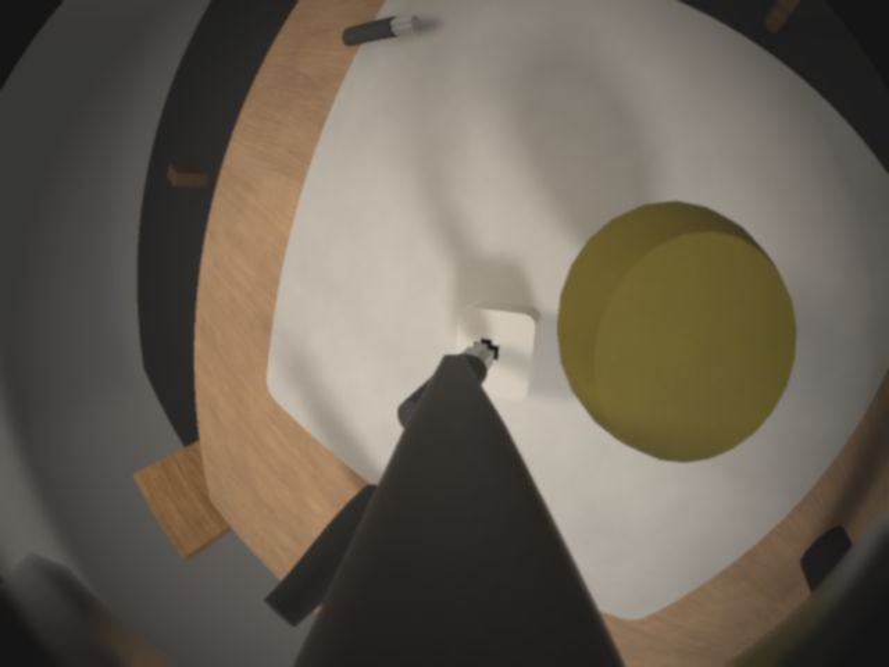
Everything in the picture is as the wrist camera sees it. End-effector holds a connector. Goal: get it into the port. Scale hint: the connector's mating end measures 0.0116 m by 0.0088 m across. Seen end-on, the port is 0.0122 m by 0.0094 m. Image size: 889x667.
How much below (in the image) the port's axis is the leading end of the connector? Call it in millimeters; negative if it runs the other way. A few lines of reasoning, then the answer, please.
Tip at [480, 355], port at [485, 351]
Gap along the axis ≈ 6.7 mm
Pushed straight in, it lands at [485, 350]
Its miss has a component of 0.1 px up in the image
Scale that way ≈ 2.08 px/mm
Offset = 0.1 / 2.08 = 0.0 mm
Final answer: 0.0
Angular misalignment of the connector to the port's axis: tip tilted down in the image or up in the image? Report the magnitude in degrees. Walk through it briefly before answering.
Tip at [480, 355]
10 mm back along its center line: [472, 364]
If it were straight, that would be at [473, 362]
The difference has a component of 1.6 px down in the image
At about 2.29 px/mm, that's 1.6 / 2.29 = 0.7 mm
Its rear end leans asin(0.7 / 10) = 4° that way, so its tip points up in the image
Final answer: Up, 4 deg
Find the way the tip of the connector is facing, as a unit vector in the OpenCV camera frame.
[0.42, -0.30, 0.86]
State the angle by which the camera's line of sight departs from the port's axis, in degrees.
24 deg
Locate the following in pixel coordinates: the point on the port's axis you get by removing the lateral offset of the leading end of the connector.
[481, 355]
